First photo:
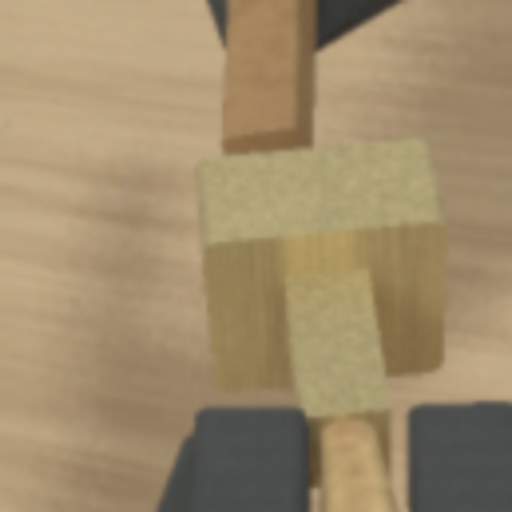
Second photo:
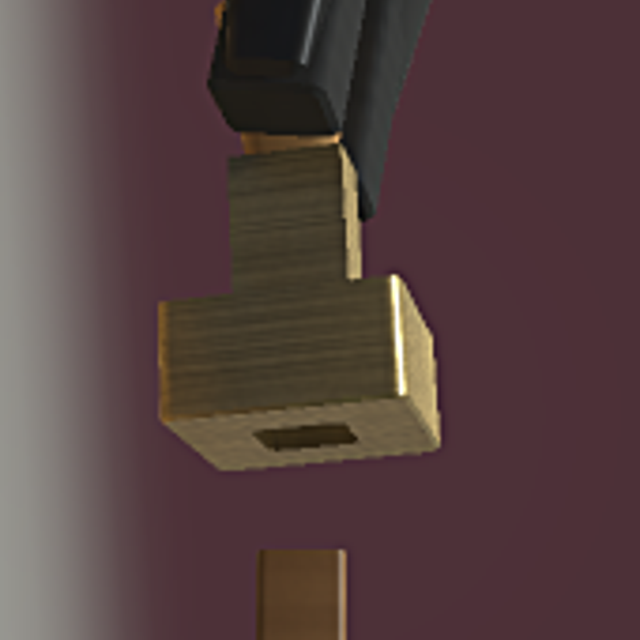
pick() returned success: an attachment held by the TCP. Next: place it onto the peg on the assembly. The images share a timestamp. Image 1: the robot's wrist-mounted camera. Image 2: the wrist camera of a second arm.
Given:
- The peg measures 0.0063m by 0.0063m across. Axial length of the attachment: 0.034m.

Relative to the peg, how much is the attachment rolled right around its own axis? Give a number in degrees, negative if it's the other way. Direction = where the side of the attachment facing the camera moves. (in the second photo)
-12

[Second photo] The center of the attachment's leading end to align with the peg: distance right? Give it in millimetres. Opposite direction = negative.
-0.4

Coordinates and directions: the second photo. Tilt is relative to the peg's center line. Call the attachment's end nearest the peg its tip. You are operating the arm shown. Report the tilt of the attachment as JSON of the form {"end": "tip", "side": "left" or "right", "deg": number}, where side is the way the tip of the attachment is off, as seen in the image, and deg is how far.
{"end": "tip", "side": "right", "deg": 3}

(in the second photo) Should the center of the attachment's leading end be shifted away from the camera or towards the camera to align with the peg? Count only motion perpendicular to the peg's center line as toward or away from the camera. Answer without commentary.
away

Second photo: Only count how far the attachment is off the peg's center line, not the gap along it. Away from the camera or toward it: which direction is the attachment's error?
Toward the camera.

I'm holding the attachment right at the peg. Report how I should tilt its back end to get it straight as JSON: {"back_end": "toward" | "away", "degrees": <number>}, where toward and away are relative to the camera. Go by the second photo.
{"back_end": "away", "degrees": 5}

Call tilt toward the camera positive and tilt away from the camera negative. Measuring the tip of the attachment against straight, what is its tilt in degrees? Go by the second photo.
-5°

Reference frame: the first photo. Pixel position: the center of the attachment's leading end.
(315, 225)

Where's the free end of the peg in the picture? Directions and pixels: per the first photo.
(268, 161)

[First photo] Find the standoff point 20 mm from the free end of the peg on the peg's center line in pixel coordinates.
(263, 357)

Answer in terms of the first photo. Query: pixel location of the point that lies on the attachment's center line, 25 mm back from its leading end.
(354, 499)

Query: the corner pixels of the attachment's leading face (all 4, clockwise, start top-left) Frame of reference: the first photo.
(192, 155), (430, 134), (427, 287), (208, 308)

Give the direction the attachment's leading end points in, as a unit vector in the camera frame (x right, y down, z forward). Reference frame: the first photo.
[-0.12, -0.62, 0.78]

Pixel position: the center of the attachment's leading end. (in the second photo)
(306, 437)

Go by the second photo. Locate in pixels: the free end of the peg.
(301, 561)

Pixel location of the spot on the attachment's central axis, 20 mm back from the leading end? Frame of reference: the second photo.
(292, 175)

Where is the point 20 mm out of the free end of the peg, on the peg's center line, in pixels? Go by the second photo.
(301, 305)

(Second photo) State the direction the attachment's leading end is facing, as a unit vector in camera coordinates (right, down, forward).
[0.05, 0.97, -0.25]

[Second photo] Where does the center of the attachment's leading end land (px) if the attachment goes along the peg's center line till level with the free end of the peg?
(306, 546)

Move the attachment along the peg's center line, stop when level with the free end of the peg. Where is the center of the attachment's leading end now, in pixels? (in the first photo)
(315, 149)
